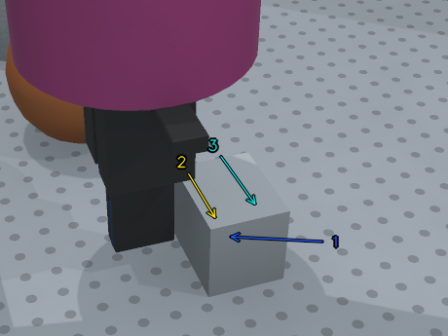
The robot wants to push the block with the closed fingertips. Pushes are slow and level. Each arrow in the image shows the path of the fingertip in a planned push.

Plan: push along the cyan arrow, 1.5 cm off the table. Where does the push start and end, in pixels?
From (220, 156) to (254, 203)

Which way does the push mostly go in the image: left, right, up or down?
down

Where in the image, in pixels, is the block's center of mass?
(228, 222)

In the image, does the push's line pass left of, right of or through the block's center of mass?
Right of it

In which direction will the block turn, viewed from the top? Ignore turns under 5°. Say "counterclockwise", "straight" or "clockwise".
clockwise
